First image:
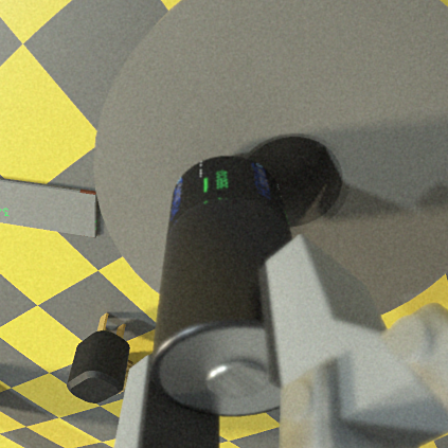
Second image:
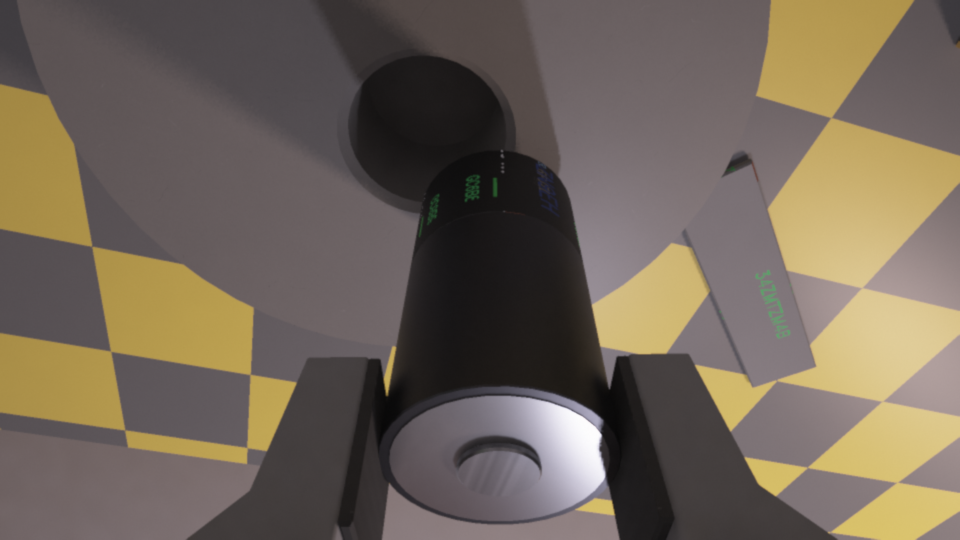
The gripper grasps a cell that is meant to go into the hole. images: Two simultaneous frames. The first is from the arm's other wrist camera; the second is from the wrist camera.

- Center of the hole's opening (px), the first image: (292, 188)
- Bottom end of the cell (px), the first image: (226, 204)
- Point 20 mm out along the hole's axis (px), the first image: (302, 225)
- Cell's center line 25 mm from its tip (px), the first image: (229, 257)
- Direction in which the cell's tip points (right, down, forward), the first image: [-0.03, -0.61, 0.79]
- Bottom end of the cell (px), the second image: (496, 217)
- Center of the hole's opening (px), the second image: (427, 139)
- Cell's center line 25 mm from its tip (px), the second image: (497, 292)
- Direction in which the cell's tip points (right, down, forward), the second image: [0.02, -0.62, 0.78]
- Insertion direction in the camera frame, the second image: [-0.01, -0.63, 0.78]
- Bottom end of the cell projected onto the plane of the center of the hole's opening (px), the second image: (495, 199)
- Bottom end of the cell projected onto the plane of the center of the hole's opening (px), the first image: (226, 190)
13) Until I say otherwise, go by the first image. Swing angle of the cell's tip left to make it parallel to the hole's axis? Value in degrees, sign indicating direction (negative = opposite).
-1
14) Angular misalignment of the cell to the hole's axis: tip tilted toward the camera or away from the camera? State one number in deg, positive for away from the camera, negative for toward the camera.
1
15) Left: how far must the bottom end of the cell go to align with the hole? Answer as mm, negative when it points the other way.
-21
